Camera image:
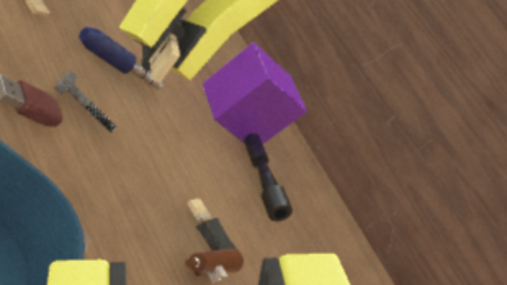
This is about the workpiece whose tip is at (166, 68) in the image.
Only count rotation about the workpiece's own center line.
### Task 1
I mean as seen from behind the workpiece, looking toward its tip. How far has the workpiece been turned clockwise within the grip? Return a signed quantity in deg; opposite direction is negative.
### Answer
12.4

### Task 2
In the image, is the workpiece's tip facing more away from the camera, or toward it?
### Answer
Toward

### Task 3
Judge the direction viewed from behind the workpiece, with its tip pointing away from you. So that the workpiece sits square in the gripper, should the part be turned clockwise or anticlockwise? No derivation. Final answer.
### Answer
Anticlockwise
